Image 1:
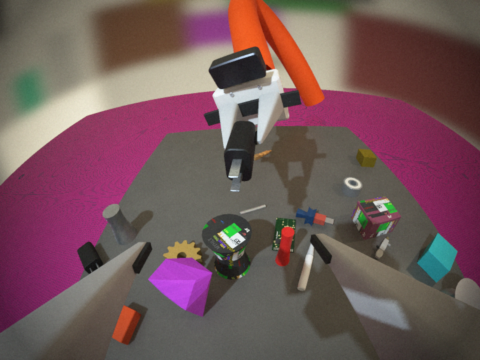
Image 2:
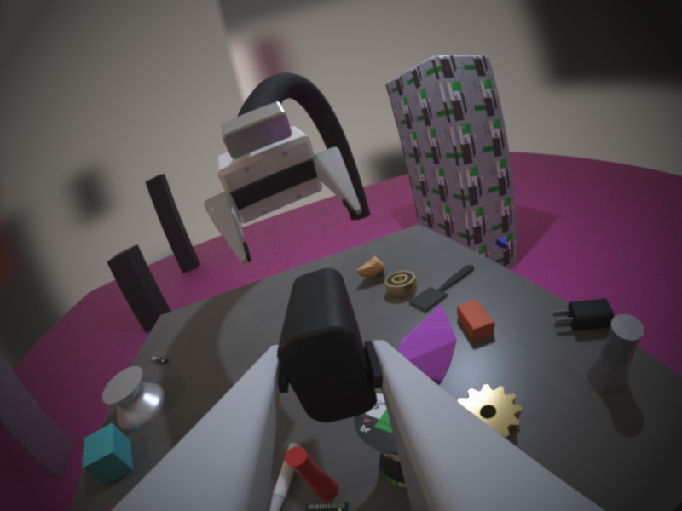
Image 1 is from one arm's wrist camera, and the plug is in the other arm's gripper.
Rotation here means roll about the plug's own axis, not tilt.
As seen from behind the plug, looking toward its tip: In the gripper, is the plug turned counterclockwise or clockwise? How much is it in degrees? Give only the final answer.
counterclockwise, 15°
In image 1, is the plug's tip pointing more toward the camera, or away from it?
toward
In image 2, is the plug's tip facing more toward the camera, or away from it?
away
